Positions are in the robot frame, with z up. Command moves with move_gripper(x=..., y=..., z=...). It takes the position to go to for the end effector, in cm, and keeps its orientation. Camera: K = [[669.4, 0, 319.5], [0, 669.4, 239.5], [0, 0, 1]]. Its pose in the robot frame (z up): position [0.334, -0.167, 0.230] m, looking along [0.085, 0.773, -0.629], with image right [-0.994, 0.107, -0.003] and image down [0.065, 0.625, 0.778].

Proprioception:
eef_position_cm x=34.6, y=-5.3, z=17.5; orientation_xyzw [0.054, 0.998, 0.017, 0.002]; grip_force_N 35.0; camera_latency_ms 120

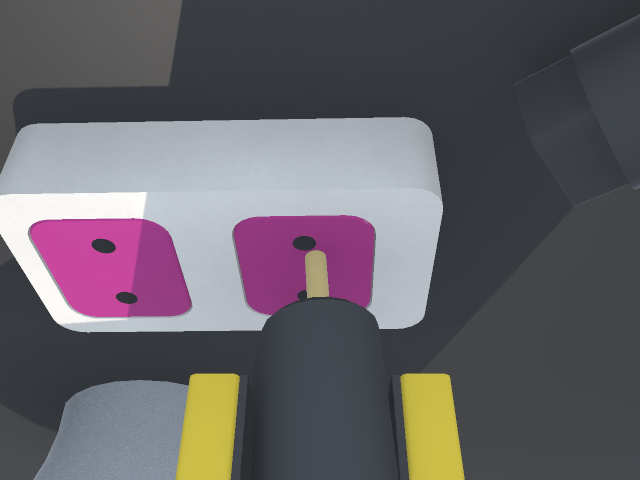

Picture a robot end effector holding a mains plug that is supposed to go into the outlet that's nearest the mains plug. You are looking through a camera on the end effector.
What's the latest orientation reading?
[0.054, 0.998, 0.017, 0.002]
